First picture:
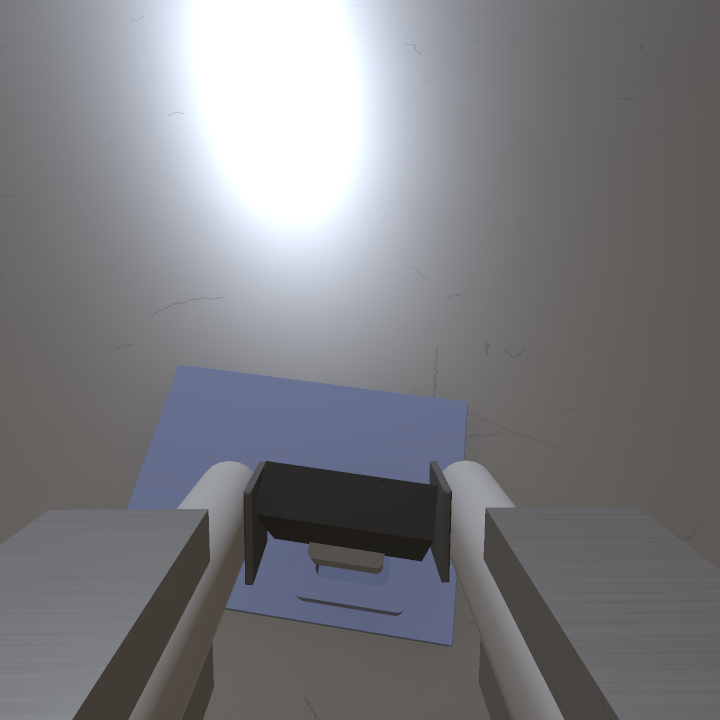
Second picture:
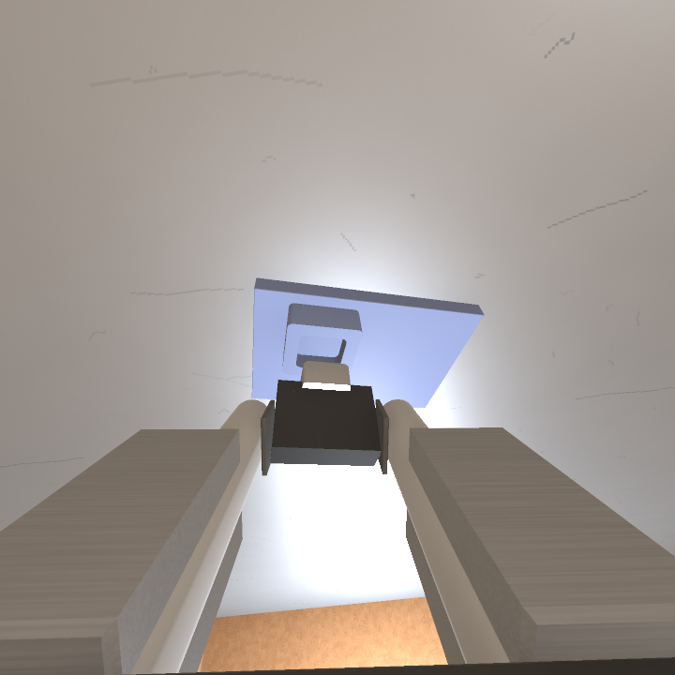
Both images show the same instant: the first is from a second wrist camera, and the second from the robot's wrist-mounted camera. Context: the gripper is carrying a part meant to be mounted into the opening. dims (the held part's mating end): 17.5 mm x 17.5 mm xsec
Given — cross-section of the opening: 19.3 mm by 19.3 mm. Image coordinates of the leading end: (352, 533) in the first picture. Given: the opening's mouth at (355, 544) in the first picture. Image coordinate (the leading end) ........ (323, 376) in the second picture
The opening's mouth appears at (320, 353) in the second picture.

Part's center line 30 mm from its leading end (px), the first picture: (347, 504)
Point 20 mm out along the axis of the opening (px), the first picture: (353, 528)
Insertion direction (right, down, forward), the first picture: [0.01, 0.48, 0.88]
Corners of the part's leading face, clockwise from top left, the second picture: (304, 360), (347, 364), (339, 390), (299, 387)
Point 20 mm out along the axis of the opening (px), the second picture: (322, 391)
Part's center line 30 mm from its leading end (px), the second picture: (325, 446)
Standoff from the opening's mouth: 12.0 mm
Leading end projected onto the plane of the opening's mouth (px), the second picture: (322, 354)
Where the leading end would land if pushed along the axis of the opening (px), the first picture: (353, 542)
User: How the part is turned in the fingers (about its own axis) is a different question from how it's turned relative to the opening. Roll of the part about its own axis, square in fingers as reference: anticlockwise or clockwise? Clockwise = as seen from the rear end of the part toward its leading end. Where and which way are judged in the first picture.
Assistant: Clockwise
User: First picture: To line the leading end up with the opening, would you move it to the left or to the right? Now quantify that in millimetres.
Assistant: Right, 0.6 mm
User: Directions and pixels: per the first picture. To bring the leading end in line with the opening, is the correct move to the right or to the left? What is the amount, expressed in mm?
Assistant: Right, 0.6 mm
